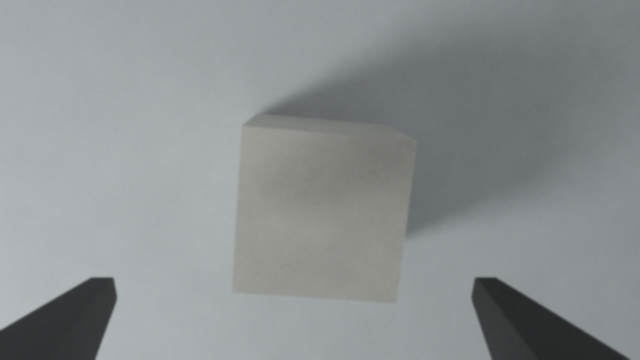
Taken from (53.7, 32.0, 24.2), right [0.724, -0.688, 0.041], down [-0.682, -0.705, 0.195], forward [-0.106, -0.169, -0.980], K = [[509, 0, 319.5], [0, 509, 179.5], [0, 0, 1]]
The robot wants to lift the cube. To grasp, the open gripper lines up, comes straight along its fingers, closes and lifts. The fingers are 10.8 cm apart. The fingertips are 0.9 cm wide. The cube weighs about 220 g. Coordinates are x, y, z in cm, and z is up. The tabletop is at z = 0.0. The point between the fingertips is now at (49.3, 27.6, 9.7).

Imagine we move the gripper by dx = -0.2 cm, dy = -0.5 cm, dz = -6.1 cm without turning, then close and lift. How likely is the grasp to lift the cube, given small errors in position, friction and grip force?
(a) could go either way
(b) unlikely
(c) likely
c

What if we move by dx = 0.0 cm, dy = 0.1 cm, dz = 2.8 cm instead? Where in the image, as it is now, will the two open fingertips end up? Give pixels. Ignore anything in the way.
(72, 331) and (508, 330)

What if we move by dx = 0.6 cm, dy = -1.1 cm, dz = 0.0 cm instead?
(157, 296) and (510, 296)

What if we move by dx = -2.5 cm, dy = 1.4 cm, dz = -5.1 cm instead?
(93, 253) and (363, 253)
